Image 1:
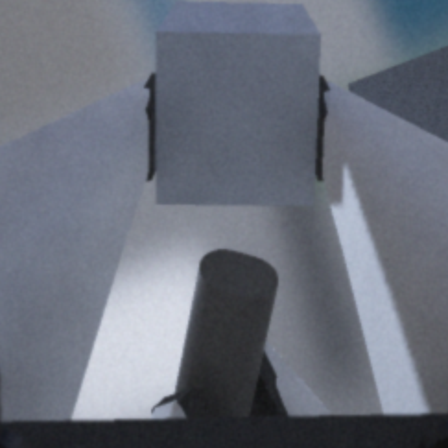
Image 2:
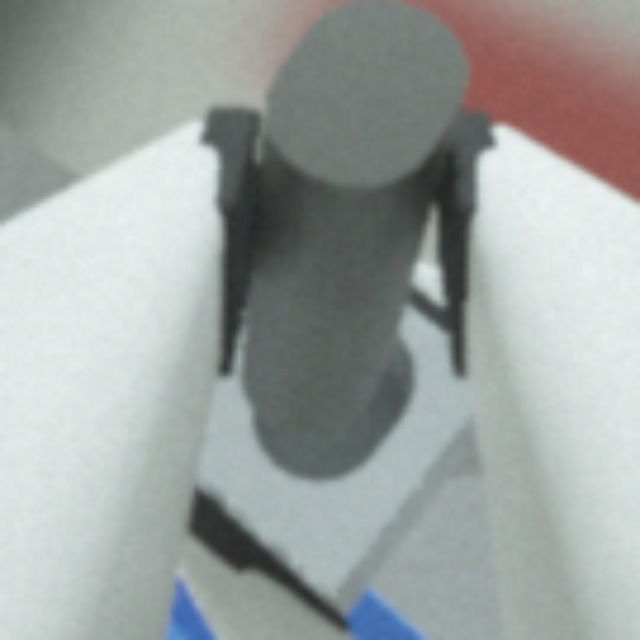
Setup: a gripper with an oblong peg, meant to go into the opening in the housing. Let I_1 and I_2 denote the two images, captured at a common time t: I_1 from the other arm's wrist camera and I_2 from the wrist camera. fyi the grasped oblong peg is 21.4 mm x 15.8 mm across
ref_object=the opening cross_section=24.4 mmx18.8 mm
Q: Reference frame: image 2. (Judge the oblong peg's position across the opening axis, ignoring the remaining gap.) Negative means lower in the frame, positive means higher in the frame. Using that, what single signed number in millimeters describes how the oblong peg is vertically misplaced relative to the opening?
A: -2.6 mm

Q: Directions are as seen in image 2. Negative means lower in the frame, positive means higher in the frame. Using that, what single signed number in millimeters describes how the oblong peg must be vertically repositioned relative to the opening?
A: +2.6 mm

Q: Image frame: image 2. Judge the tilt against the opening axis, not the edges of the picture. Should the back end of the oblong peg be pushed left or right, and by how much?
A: Left, 4.1°

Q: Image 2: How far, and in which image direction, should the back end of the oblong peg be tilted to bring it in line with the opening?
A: 4.1° to the left

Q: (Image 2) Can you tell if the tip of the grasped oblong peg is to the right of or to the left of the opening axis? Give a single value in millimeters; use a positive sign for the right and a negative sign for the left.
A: -1.9

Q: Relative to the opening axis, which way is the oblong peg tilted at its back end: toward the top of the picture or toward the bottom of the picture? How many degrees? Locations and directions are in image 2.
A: 8.5° up

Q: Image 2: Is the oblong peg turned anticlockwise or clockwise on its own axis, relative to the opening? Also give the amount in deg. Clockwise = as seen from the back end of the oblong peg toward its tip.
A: 11.2° anticlockwise

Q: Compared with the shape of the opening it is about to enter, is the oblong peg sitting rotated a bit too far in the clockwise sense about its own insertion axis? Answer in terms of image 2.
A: No

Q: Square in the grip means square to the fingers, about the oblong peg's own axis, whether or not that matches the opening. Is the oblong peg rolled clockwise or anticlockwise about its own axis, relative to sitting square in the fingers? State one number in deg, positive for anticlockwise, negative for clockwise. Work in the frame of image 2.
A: -27.4

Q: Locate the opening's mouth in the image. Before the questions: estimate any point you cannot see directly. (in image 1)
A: [229, 170]

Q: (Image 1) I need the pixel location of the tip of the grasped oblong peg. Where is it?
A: [239, 272]

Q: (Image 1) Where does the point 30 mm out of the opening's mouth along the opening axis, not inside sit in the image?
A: [226, 278]

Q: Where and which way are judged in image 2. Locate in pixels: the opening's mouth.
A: [334, 393]

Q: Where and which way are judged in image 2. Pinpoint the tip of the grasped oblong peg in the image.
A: [319, 352]

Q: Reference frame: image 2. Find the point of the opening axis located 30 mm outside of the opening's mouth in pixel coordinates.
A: [336, 327]

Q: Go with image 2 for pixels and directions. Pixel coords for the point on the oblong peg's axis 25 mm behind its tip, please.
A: [338, 252]

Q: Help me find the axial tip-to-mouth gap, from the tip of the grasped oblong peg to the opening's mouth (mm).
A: 28.3

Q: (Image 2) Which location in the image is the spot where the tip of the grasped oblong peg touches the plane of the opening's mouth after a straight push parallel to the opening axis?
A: [319, 412]

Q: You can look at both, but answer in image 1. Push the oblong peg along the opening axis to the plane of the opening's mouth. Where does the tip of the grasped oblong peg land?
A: [241, 170]
